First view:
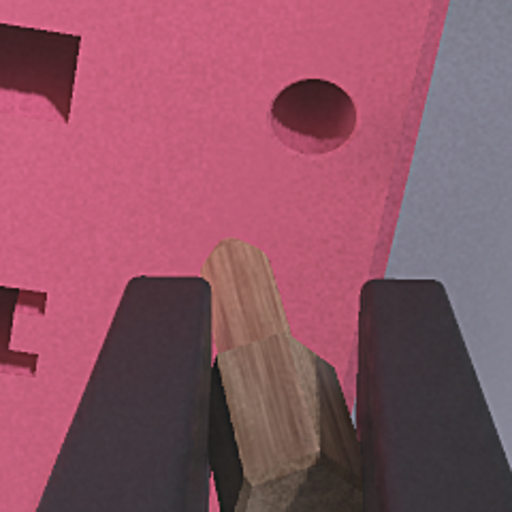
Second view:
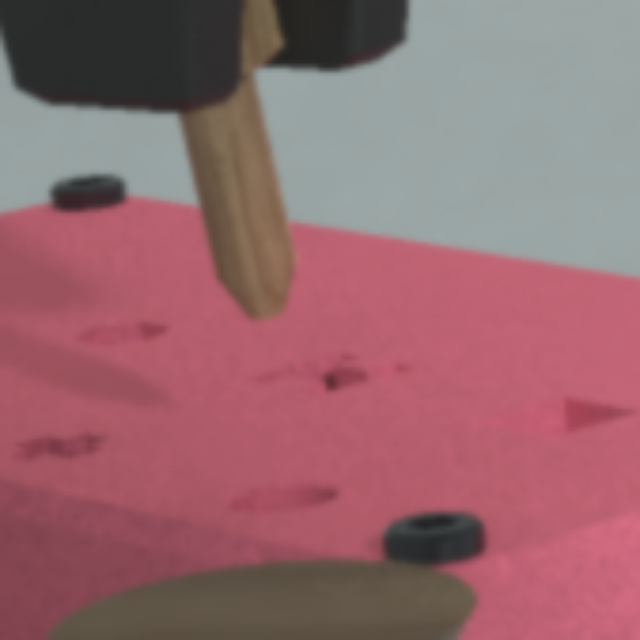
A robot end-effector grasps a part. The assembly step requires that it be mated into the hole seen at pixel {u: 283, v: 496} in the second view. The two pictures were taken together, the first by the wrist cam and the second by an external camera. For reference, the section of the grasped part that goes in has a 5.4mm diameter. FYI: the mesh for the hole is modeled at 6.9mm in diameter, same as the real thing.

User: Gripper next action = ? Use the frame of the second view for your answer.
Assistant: Swing the part's rear end 7° right and 8° away from the camera, pivoting on its tip. Shift the part 8.7 mm towards the camera. Then slide it straight in.
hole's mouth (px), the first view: (313, 118)
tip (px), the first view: (229, 251)
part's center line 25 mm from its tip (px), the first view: (285, 459)
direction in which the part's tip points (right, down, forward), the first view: [-0.19, -0.40, 0.90]
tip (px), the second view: (267, 313)
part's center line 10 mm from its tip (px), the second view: (234, 171)
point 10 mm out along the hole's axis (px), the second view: (268, 345)
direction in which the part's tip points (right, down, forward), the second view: [0.16, 0.93, 0.34]
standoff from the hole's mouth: 10.2 mm
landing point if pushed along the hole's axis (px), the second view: (281, 464)
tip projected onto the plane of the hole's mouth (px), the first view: (234, 182)

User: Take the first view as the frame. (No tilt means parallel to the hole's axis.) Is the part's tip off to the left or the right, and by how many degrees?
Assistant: The left, 10°

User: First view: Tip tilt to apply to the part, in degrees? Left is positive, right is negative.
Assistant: -10°

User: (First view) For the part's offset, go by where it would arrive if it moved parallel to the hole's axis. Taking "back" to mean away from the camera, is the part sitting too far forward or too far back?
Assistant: too far back

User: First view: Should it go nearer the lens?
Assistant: Yes
